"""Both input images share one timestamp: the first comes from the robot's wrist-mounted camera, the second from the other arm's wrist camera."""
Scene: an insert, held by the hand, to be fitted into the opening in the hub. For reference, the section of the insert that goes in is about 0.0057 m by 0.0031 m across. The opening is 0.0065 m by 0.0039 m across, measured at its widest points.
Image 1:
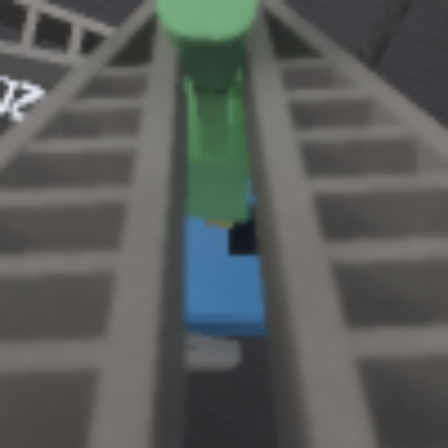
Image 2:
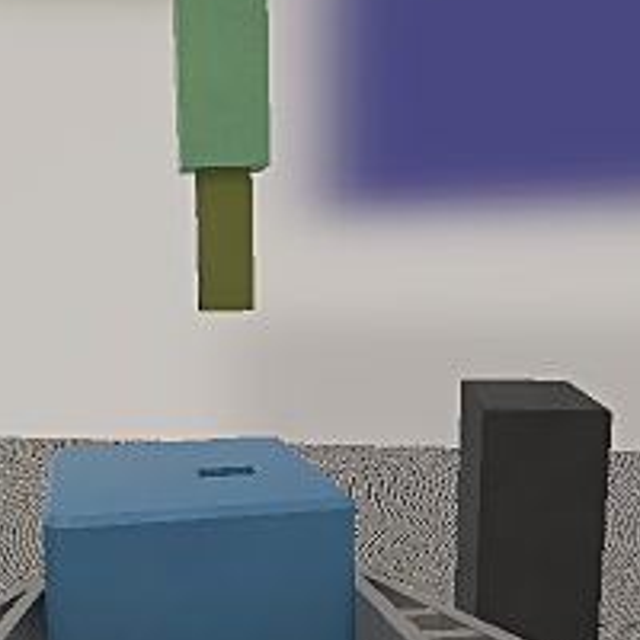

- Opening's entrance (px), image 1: [243, 230]
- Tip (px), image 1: [221, 202]
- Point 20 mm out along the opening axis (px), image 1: [244, 200]
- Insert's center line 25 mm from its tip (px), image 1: [219, 155]
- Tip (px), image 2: [226, 311]
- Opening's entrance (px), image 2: [225, 471]
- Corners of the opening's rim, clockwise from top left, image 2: [195, 469], [250, 466], [257, 474], [200, 477]
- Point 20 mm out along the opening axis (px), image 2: [221, 294]
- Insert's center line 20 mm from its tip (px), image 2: [221, 118]
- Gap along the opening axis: 18.4 mm
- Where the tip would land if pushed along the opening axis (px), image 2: [230, 477]
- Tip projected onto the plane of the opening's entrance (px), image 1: [222, 229]
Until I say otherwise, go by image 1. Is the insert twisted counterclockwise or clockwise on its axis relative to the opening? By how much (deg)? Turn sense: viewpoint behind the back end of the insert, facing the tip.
4 degrees clockwise
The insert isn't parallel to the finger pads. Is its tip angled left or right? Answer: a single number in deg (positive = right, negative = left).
0
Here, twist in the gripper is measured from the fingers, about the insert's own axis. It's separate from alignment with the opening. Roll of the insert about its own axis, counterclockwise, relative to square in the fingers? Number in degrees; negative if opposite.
-7
